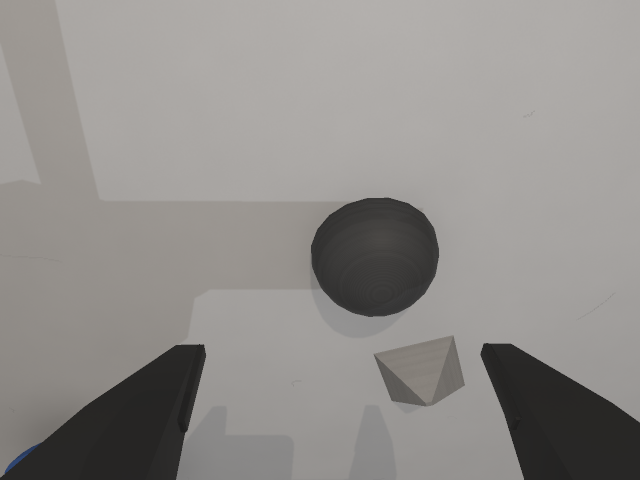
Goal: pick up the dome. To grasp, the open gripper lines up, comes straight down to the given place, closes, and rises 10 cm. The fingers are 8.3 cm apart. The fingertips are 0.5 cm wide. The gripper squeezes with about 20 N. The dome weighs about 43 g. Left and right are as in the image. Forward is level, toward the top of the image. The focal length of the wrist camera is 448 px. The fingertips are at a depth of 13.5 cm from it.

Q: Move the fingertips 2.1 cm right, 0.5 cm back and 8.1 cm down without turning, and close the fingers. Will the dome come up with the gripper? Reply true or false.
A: false

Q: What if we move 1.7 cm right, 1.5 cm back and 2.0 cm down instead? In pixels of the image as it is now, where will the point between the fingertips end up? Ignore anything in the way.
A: (387, 334)

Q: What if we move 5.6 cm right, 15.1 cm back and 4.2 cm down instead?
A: (430, 474)

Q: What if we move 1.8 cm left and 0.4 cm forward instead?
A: (284, 339)

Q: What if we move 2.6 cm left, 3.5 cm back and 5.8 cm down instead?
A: (277, 304)
